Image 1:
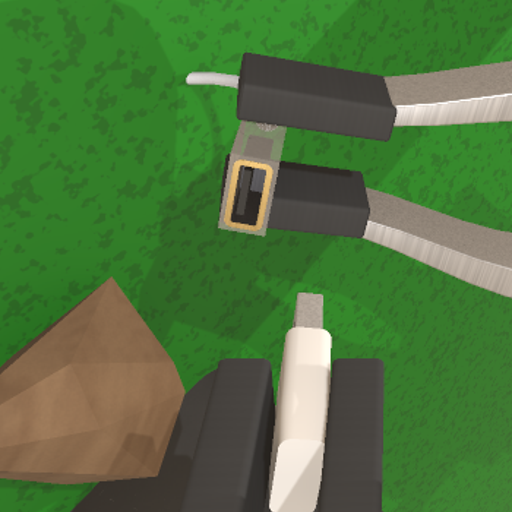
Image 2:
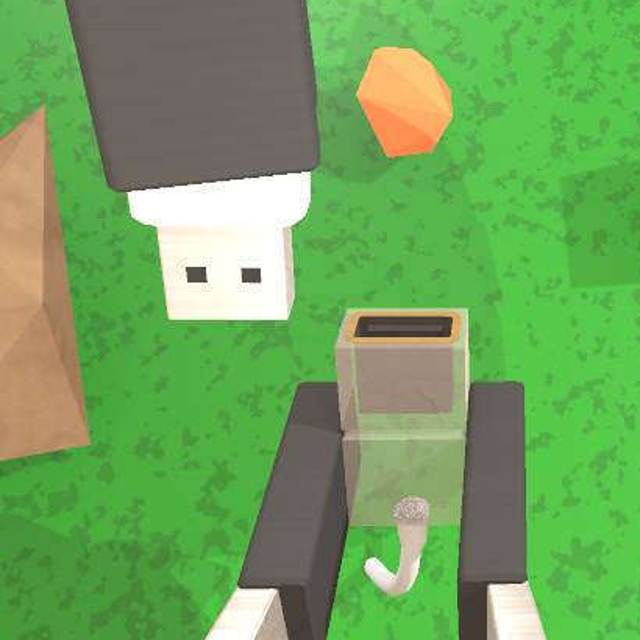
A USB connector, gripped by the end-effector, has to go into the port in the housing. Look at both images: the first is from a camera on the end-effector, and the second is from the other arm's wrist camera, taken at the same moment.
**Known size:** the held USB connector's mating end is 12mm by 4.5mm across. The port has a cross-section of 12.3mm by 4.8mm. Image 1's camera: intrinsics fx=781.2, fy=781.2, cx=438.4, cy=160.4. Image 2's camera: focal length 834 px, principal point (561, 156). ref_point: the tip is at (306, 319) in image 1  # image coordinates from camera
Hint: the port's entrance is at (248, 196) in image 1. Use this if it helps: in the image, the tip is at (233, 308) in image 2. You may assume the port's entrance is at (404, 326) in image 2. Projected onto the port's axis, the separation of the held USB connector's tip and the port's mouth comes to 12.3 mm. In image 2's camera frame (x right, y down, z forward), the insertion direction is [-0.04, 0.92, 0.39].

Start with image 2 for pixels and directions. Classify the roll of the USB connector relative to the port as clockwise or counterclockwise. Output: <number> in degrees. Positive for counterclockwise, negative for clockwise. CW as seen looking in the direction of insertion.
3
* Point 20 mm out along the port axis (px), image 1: (231, 261)
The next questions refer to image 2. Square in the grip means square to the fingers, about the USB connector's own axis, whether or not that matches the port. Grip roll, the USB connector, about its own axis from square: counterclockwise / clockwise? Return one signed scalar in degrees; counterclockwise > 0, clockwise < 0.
-9
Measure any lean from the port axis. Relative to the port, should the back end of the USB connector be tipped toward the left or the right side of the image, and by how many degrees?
Toward the left side, 2 degrees
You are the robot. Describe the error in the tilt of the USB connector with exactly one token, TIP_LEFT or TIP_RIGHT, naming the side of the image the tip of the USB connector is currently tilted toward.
TIP_LEFT
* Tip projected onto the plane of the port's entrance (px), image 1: (310, 278)
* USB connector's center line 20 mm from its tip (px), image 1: (301, 399)
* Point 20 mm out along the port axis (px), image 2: (398, 187)
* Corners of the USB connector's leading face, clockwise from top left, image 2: (180, 296), (295, 297), (288, 321), (167, 321)
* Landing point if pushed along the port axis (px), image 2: (246, 401)
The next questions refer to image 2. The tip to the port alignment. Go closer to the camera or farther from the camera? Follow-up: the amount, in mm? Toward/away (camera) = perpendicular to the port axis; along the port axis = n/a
10.2 mm farther
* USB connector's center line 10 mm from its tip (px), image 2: (226, 227)
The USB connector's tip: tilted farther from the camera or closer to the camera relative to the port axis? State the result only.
Farther
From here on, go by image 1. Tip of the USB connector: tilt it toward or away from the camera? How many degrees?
Toward, 3°
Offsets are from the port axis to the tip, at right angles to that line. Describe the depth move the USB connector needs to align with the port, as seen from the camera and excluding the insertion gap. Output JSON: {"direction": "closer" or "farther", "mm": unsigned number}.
{"direction": "closer", "mm": 16.3}
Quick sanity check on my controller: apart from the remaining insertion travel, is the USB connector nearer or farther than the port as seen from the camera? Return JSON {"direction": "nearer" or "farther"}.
{"direction": "farther"}
